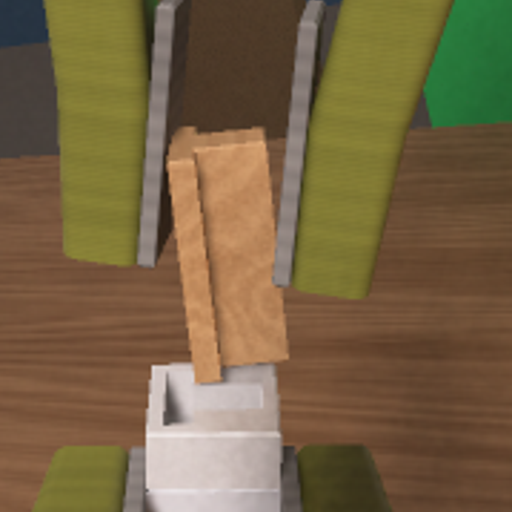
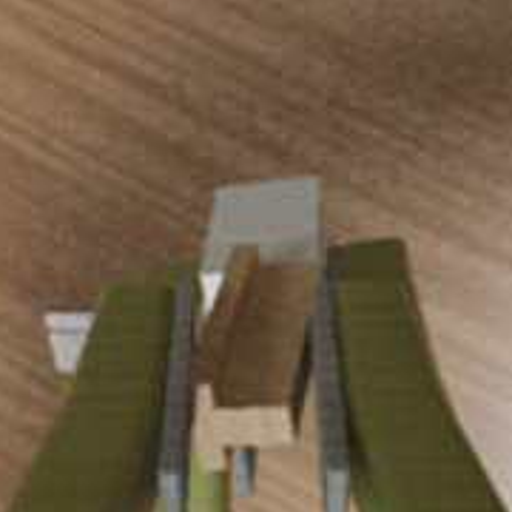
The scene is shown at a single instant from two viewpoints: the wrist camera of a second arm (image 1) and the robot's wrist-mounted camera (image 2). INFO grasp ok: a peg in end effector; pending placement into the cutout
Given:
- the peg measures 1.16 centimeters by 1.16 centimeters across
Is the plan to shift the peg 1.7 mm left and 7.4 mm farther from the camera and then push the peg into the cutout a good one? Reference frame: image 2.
Not yet. Swing the peg's tail end 6.5 deg right, pivoting on its leading end. Then make that move, and guide it straight in.
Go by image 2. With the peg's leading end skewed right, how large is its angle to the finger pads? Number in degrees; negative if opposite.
11.0
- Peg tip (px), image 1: (241, 355)
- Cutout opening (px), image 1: (213, 396)
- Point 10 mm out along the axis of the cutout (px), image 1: (214, 321)
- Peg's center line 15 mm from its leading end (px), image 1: (229, 246)
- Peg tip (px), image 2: (283, 278)
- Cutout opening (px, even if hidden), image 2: (267, 318)
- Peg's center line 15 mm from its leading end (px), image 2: (263, 348)
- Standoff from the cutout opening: 1.6 mm
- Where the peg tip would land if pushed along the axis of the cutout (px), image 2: (284, 272)
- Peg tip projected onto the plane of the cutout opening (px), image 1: (241, 367)
